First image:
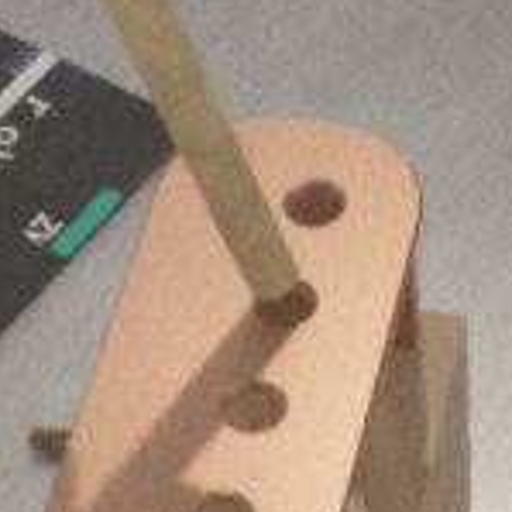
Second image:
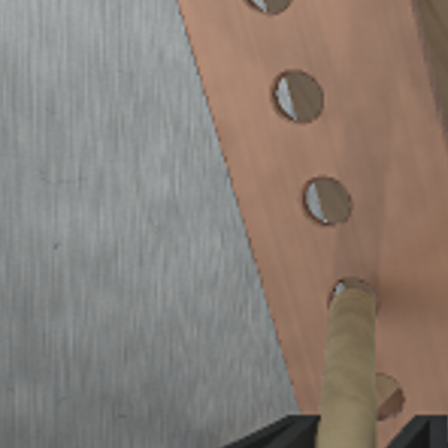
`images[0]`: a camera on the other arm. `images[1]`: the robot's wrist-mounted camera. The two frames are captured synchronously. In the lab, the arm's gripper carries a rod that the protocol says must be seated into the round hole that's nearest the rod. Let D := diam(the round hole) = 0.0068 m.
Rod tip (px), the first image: [277, 285]
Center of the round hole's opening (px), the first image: [285, 302]
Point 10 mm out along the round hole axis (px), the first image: [276, 238]
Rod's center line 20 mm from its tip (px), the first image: [204, 139]
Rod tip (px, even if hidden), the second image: [353, 307]
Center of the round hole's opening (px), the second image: [353, 302]
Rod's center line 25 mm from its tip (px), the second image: [350, 362]
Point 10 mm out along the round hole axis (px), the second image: [328, 321]
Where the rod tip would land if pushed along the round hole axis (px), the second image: [358, 302]
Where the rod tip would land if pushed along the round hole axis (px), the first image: [279, 300]
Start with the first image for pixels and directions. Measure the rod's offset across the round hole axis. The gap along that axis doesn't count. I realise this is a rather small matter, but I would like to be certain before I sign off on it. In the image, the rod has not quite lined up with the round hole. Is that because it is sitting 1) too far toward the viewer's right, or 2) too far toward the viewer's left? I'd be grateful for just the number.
2
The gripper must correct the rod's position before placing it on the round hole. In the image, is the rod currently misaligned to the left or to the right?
To the left
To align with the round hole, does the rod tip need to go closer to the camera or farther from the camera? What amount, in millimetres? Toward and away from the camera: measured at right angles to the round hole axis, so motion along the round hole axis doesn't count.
0.4 mm closer
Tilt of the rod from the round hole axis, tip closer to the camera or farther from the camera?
Closer
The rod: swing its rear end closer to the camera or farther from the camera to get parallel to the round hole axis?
Closer
